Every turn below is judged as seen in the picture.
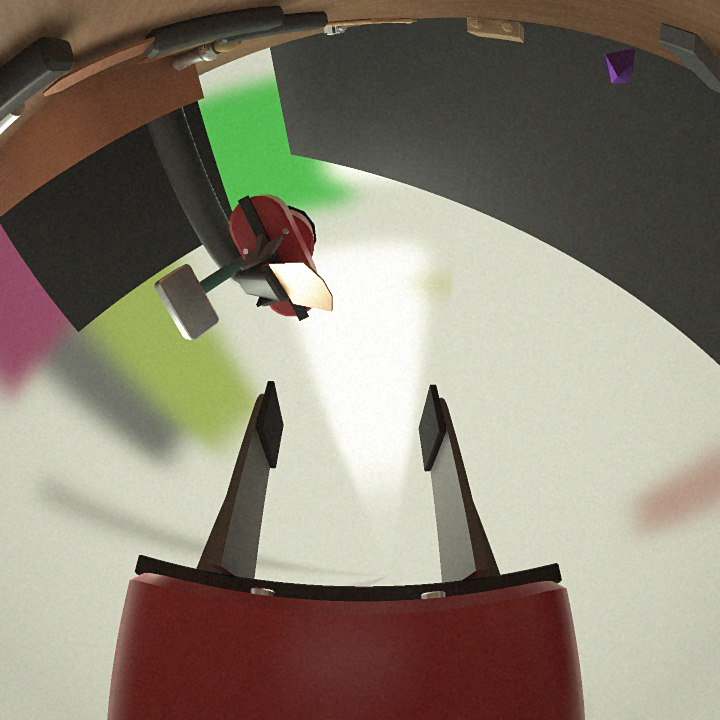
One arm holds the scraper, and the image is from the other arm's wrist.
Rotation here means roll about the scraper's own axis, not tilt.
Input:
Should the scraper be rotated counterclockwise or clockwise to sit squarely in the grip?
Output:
clockwise

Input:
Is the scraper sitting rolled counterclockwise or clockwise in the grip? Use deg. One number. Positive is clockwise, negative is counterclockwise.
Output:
-5
